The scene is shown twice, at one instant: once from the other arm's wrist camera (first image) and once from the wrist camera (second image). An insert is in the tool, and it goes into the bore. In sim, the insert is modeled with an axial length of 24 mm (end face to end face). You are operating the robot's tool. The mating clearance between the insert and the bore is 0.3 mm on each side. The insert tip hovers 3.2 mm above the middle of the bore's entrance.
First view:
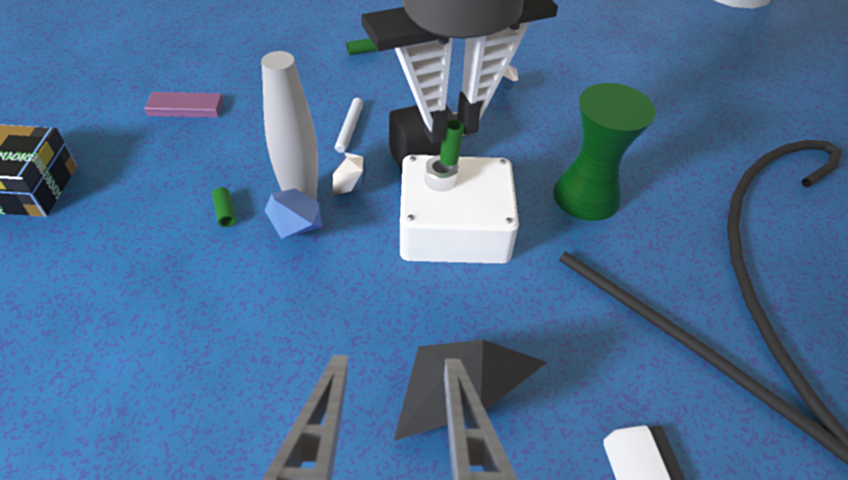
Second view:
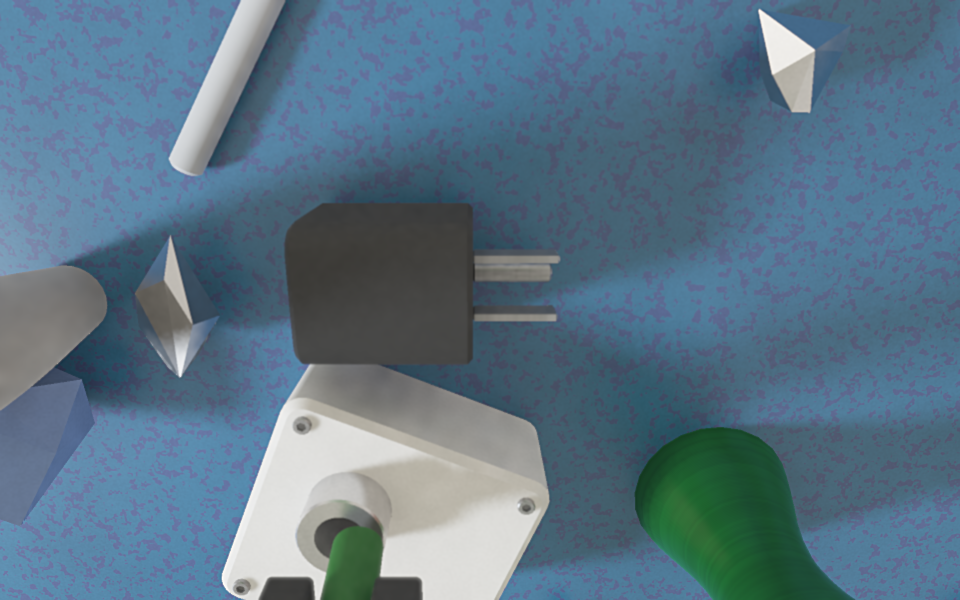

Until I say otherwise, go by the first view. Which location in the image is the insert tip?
(449, 159)
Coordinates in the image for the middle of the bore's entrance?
(441, 166)
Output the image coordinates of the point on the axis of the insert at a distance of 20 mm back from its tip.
(453, 131)
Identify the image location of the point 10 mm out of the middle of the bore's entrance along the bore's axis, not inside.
(442, 153)
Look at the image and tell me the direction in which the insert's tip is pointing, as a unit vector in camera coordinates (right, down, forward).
[-0.08, 0.66, 0.75]
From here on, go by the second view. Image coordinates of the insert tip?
(358, 547)
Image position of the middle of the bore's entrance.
(340, 539)
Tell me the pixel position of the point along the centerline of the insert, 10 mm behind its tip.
(351, 583)
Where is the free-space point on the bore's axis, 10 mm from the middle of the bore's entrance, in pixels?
(329, 573)
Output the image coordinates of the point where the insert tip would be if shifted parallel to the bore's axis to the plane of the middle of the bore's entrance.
(360, 537)
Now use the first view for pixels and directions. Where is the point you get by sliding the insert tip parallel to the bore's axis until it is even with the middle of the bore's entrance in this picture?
(448, 164)
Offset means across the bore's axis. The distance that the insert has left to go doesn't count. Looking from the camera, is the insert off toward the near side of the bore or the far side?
Far side
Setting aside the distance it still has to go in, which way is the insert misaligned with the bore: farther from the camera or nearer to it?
Farther
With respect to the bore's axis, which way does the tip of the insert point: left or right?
left
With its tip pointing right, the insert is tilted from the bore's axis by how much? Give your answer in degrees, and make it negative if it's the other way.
-3
